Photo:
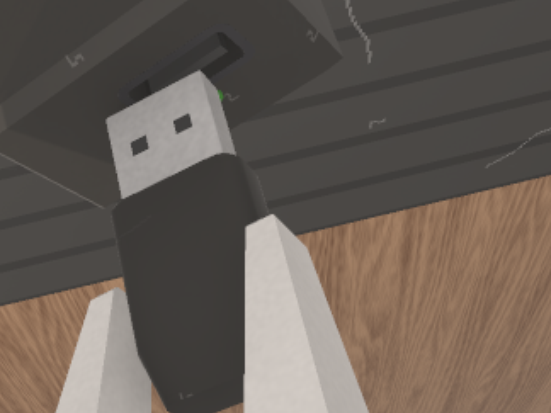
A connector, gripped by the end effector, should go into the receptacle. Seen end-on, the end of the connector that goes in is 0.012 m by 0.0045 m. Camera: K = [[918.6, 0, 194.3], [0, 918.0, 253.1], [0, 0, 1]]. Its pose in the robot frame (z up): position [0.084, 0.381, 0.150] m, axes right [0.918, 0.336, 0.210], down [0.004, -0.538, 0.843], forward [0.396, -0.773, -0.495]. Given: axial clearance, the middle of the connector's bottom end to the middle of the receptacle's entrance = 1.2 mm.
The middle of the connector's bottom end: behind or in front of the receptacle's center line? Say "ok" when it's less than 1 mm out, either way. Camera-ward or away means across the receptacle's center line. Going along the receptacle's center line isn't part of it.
Behind
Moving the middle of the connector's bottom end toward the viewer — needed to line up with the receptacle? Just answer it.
Yes
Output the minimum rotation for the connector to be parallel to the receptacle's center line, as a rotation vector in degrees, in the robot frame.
[0, 0, 0]
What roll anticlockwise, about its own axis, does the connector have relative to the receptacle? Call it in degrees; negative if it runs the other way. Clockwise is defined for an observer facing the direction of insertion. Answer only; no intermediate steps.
-8
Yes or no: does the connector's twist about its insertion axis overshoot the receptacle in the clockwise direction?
Yes
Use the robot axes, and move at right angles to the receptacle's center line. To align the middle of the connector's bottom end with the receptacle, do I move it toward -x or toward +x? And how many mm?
+x, 1.9 mm
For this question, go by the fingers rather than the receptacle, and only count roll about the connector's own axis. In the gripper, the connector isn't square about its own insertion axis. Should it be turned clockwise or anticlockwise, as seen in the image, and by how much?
anticlockwise, 8°
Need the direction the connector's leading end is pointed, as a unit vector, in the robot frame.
[0.00, 0.00, -1.00]
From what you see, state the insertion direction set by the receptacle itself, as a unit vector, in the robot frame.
[0.00, 0.00, -1.00]
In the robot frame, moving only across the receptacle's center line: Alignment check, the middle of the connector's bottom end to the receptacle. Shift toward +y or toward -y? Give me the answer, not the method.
+y
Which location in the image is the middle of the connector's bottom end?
(161, 103)
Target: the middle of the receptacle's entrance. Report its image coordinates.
(185, 73)
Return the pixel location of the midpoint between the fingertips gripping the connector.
(194, 269)
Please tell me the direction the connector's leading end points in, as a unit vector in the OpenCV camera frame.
[-0.21, -0.85, 0.49]
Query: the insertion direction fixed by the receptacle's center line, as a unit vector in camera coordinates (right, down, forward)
[-0.21, -0.84, 0.50]
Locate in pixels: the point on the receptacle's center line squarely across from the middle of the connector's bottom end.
(188, 82)
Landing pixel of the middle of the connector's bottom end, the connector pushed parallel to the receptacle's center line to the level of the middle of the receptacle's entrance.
(159, 95)
